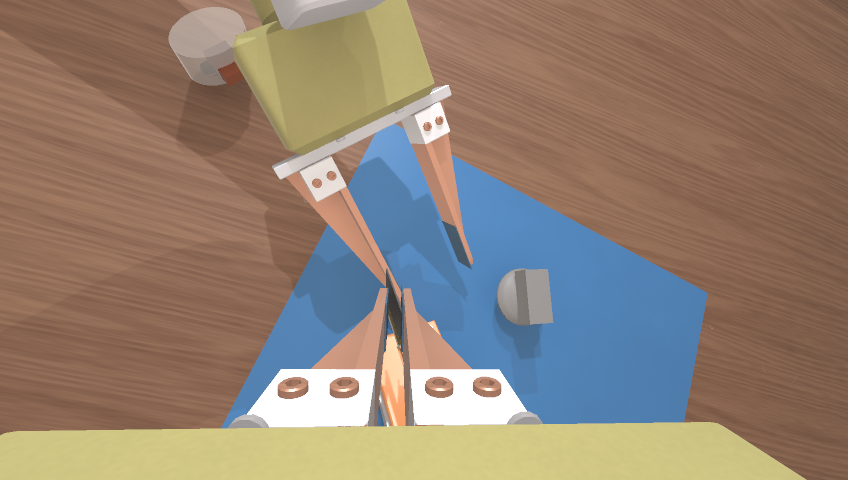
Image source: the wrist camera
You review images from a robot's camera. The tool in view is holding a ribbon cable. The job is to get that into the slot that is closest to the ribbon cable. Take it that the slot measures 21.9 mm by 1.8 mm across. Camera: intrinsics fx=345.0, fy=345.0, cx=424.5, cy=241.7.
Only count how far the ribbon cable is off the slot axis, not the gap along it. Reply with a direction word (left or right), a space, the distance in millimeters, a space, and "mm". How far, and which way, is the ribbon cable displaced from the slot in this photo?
left 7.0 mm
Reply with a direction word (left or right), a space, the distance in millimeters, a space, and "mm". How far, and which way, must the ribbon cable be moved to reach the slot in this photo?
right 7.0 mm
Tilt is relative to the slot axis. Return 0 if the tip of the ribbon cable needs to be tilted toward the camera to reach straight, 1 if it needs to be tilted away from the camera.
0
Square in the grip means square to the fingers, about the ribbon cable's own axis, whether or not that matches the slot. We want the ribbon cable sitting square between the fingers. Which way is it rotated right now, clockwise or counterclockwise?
Right now it's rotated counterclockwise, by 19°.
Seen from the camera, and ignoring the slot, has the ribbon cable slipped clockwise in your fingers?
No
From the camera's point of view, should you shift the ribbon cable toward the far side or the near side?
The far side
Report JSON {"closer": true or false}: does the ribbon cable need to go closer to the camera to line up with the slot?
{"closer": false}
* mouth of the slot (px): (403, 362)
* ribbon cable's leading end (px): (392, 327)
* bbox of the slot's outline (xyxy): [397, 345, 411, 380]
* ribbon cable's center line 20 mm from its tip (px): (393, 308)
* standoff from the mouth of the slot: 56.2 mm
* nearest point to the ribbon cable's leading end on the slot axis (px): (407, 318)
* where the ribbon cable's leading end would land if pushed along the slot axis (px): (392, 370)
